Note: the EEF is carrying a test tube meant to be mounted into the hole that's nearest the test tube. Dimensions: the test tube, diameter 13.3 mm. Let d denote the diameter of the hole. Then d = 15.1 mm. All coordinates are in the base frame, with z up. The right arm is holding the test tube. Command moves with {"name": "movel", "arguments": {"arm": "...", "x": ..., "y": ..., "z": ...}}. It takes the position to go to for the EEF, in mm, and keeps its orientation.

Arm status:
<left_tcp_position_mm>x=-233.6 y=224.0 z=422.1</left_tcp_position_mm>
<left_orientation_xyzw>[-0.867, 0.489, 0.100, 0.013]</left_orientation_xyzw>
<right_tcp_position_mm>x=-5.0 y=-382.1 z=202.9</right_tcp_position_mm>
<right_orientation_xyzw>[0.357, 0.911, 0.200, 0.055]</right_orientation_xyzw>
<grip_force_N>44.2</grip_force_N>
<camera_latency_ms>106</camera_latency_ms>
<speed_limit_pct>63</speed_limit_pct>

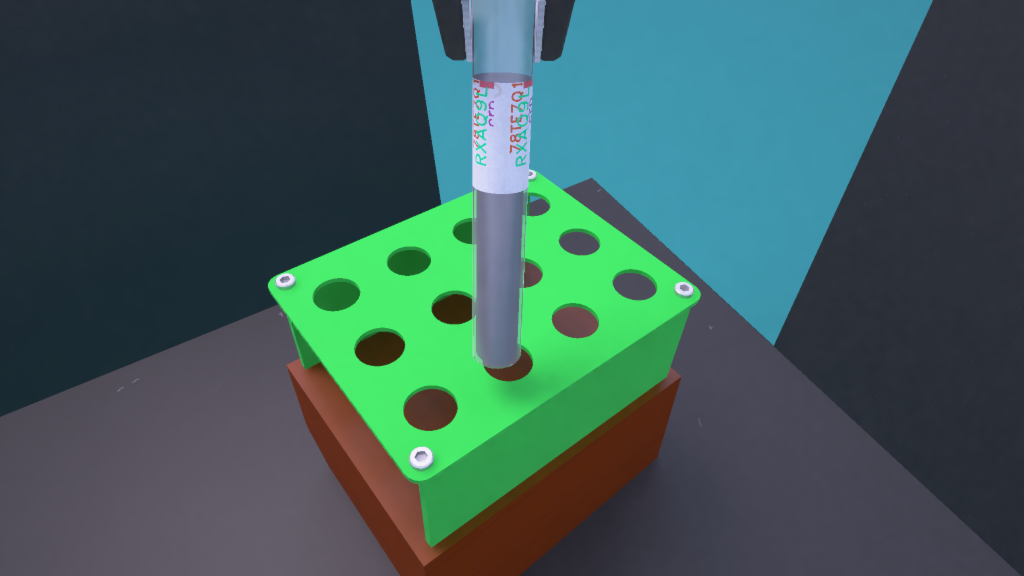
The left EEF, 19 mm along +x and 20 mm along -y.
{"name": "movel", "arguments": {"arm": "left", "x": -214.6, "y": 204.0, "z": 422.1}}
